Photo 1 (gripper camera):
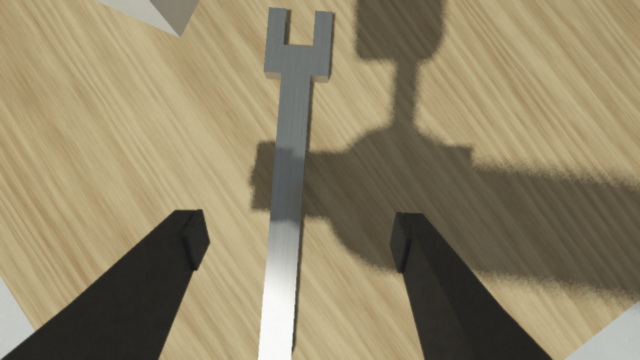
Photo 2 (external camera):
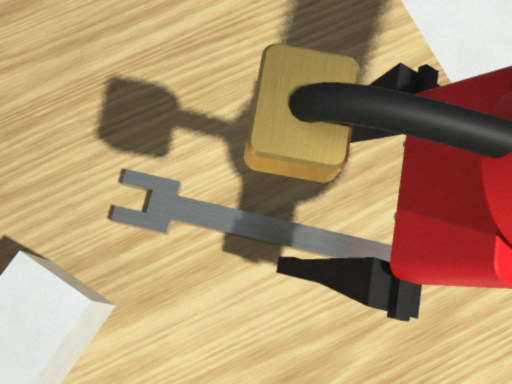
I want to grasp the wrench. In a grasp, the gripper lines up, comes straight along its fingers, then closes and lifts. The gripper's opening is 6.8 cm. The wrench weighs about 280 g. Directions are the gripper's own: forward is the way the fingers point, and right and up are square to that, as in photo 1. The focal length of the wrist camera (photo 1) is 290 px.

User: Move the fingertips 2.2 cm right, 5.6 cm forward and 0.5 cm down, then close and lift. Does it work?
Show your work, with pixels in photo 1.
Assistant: Open fingertips: (283, 167) and (408, 169)
Their height above the table: 1.1 cm
Way in: a finger hits the wrench at (282, 182).
Answer: No
